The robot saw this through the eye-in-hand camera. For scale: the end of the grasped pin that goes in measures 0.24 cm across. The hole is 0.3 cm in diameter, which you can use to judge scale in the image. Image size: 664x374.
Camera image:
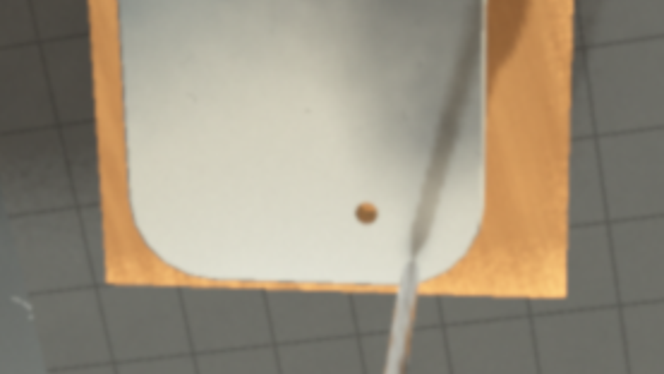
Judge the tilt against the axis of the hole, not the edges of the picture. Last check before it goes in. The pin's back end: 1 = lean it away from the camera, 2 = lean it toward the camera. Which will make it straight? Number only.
2
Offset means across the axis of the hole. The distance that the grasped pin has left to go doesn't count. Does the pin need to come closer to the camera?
Yes.
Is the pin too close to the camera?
No.
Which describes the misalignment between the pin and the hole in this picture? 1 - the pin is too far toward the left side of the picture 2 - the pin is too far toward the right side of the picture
2
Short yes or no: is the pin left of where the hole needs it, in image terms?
No
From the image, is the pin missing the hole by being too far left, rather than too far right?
No
